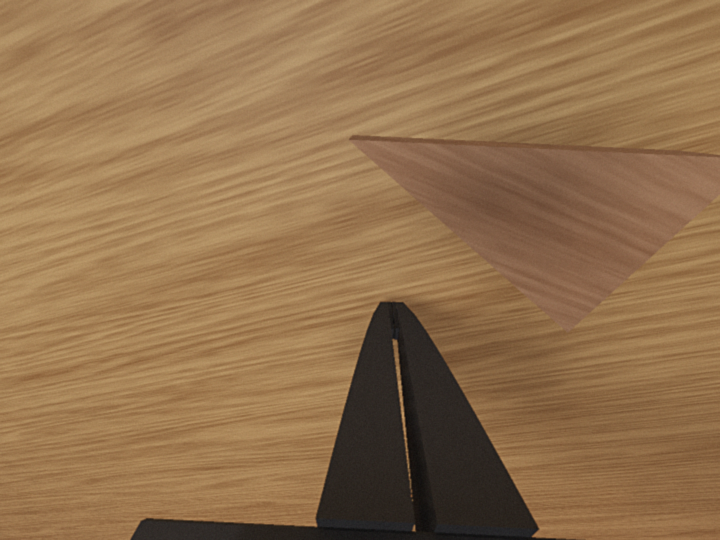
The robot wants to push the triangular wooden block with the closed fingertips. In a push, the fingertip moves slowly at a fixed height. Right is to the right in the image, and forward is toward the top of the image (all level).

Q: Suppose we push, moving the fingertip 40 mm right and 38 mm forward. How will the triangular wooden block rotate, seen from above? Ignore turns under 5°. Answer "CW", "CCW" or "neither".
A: neither
